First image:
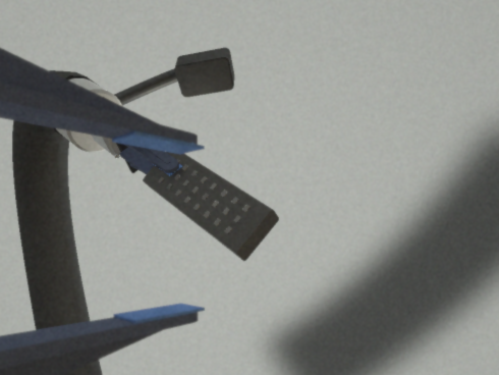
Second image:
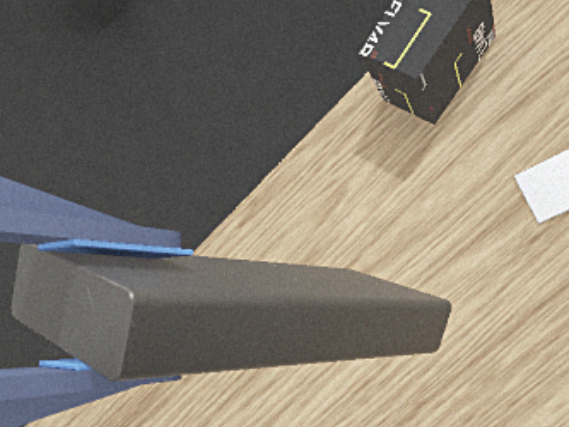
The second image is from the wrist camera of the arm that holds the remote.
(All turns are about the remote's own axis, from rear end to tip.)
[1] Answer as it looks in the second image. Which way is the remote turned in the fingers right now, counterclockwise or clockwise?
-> Clockwise
